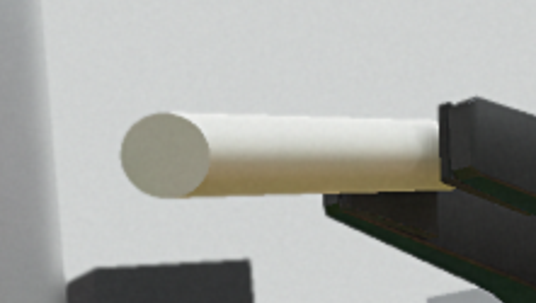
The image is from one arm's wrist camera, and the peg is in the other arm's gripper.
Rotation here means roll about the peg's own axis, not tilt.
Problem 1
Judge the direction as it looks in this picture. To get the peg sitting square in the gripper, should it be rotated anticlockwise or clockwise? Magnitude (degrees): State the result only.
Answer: 16° anticlockwise
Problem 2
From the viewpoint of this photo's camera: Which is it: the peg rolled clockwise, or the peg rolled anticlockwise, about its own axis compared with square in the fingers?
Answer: clockwise
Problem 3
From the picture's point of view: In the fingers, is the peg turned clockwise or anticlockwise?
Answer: clockwise
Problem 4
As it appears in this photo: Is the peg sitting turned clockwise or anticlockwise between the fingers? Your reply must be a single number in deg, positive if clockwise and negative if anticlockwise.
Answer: 16
